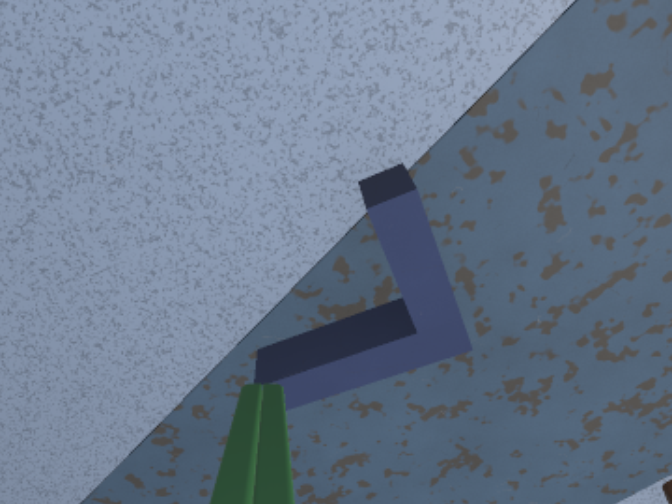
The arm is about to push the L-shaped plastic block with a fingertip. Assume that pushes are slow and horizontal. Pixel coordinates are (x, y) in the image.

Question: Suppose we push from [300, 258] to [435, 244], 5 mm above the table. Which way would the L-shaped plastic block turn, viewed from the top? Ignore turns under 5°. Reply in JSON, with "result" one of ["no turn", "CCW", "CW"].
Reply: {"result": "CW"}

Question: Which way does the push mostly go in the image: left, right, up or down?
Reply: right
